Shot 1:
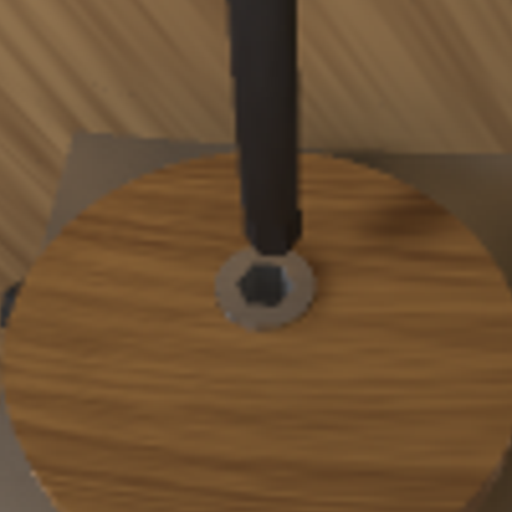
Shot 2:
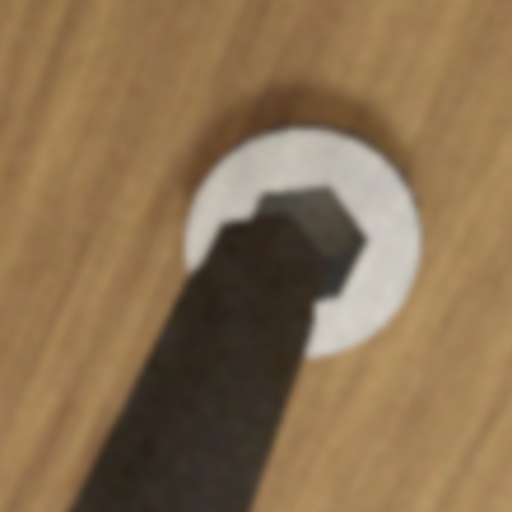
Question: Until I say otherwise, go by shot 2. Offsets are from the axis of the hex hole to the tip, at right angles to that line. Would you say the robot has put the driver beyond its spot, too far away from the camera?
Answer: No
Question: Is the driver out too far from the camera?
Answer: No
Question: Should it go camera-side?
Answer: No.
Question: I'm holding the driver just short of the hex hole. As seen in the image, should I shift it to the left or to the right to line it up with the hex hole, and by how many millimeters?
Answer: To the right, 1.9 mm
